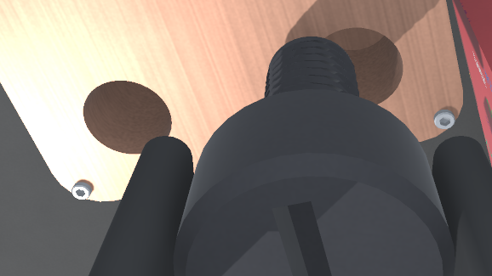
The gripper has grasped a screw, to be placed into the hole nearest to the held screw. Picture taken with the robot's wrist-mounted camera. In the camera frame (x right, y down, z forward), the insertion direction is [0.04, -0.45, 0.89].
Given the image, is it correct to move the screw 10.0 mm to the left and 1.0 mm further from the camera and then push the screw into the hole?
No. That move goes the wrong way. Tilt the screw's rear end 2° to the left and 4° further from the camera, pivoting on its tip. Shift the screw 10.0 mm to the right and 1.0 mm further from the camera. Then guide it straight in.
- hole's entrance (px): [355, 69]
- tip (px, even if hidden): [311, 74]
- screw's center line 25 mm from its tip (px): [312, 136]
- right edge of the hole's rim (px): [403, 69]
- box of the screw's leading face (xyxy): [270, 37, 351, 110]
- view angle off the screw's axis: 27°
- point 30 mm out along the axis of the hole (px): [360, 151]
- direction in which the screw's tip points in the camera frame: [0.00, -0.39, 0.92]
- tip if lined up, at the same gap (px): [356, 78]
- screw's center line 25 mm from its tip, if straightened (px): [306, 143]
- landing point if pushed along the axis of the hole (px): [311, 65]
